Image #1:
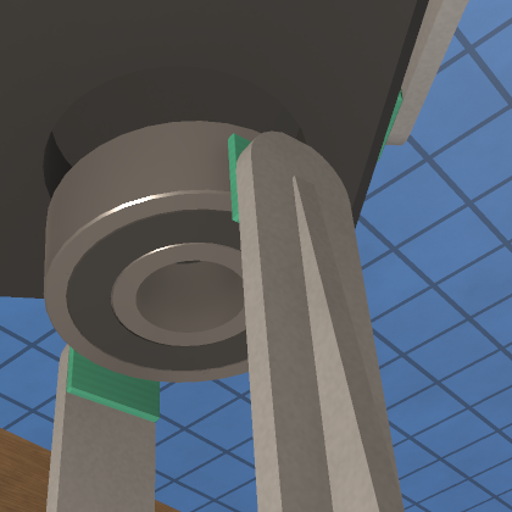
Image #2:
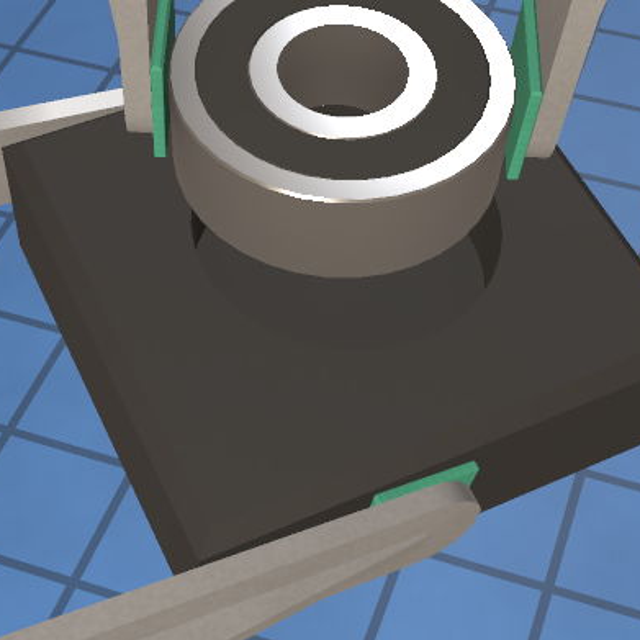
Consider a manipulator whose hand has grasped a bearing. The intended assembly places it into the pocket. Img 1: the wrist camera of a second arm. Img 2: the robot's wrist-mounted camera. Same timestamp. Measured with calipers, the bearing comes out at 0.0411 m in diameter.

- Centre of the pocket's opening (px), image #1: (175, 174)
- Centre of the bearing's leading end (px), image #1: (185, 228)
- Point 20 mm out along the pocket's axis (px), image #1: (176, 268)
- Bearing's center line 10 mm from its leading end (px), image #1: (189, 279)
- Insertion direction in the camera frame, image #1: [0.02, -0.76, 0.65]
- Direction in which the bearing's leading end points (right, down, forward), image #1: [-0.03, -0.76, 0.65]
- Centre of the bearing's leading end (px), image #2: (336, 149)
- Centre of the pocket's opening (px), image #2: (347, 219)
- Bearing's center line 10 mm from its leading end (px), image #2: (341, 90)
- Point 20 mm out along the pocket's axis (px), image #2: (361, 117)
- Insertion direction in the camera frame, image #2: [-0.06, 0.52, 0.85]
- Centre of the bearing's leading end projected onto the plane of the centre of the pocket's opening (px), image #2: (328, 218)
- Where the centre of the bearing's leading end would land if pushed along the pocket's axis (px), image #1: (184, 163)

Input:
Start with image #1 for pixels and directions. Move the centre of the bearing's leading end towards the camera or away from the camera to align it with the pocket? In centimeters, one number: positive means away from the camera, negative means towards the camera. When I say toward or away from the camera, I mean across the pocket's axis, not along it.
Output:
+0.21

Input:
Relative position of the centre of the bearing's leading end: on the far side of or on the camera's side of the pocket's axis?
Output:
Camera's side

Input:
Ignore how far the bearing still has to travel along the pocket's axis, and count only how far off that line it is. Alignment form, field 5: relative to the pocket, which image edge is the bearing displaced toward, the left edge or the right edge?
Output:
Right edge

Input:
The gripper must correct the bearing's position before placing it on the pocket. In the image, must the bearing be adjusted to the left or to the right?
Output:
To the left

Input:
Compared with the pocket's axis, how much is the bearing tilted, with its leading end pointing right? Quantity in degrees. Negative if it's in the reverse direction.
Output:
-3

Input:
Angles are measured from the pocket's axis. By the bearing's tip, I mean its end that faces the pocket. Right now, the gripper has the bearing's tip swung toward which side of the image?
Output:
Left
